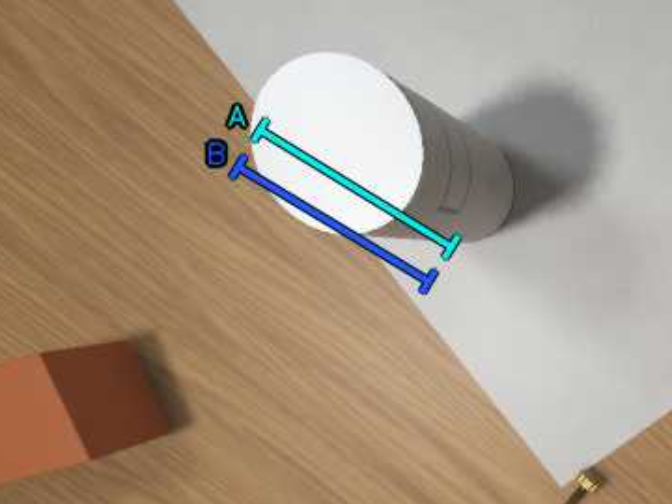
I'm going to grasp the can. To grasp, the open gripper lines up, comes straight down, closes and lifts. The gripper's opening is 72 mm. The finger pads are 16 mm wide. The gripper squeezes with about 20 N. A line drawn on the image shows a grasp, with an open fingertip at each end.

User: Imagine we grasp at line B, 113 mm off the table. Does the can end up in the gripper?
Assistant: No
